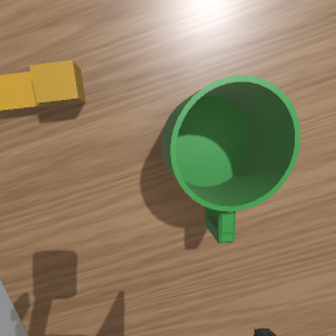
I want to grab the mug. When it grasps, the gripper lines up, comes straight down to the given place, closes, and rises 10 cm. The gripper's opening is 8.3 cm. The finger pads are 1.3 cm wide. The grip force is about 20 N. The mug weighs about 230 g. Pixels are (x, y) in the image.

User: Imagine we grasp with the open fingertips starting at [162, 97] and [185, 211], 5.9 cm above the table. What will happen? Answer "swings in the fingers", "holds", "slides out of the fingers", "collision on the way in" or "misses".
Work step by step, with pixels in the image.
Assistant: Way in: clear.
The fingers overlap it by 3.0 cm from their tips.
They meet a corner or a slope.
That's too steep for friction to hold.
Answer: slides out of the fingers
